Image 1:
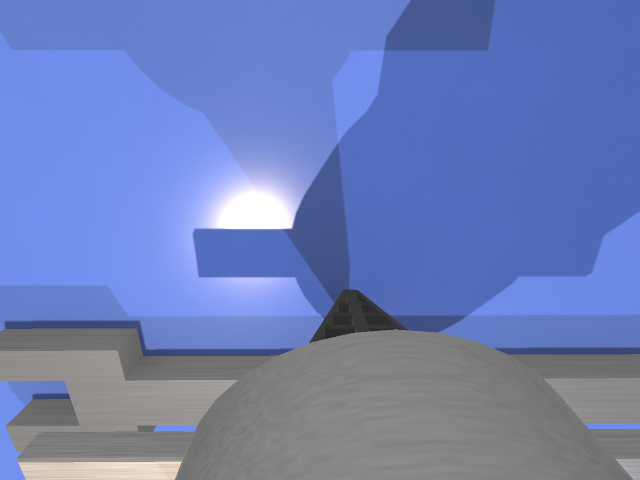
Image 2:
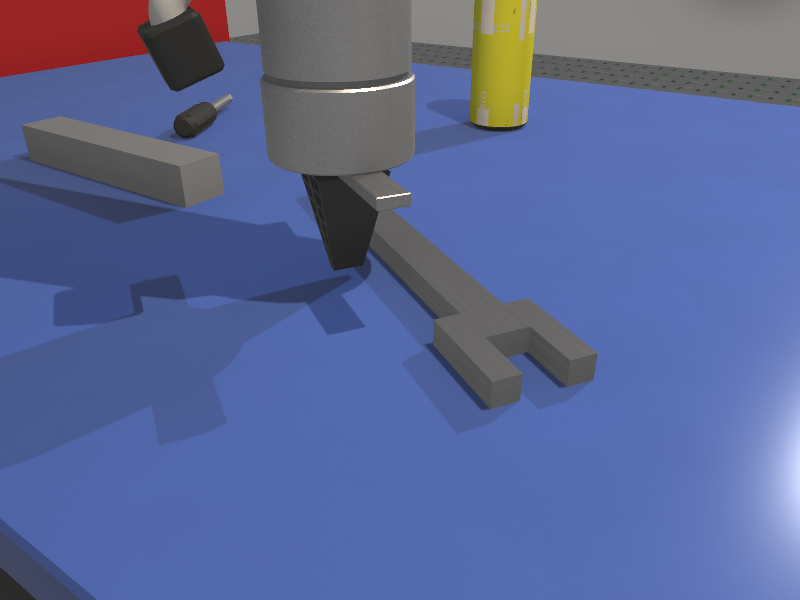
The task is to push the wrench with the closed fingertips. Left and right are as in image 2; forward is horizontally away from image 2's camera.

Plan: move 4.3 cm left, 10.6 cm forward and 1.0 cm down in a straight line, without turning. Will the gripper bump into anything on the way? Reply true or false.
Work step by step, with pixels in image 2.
Path of the gripper's tip: (347, 266) to (294, 211)
Height above the table: 0.5 cm to -0.5 cm
After 5.7 cm, a finger hits the table at (331, 233).
Answer: true
